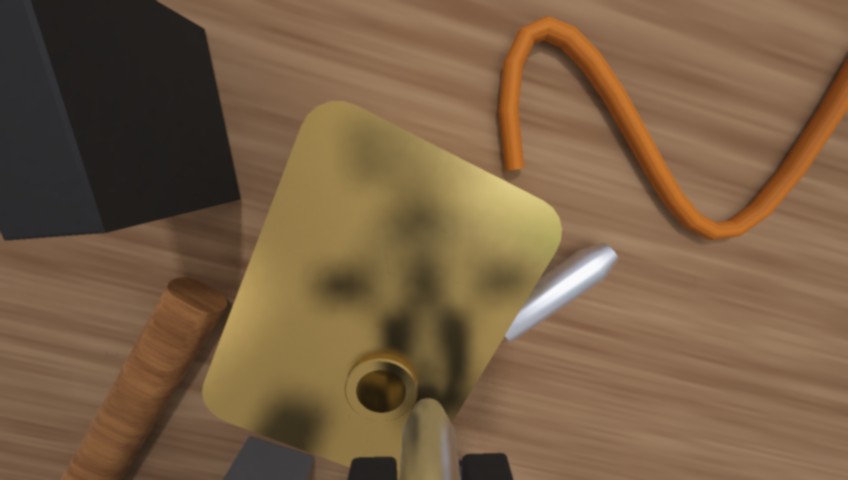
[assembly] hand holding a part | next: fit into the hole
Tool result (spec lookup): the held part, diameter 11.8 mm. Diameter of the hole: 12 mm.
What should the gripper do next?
Move the part 11.6 mm left and 4.7 mm closer to the camera. Then push it straight in.
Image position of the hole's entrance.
(381, 391)
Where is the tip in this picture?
(427, 411)
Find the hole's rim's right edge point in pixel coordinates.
(406, 393)
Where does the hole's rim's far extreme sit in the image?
(380, 412)
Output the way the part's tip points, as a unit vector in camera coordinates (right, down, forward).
[-0.01, -0.25, 0.97]
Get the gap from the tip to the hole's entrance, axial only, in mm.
0.1
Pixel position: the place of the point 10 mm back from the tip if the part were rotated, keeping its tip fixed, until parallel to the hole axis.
(428, 445)
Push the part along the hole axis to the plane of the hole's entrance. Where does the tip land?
(427, 410)
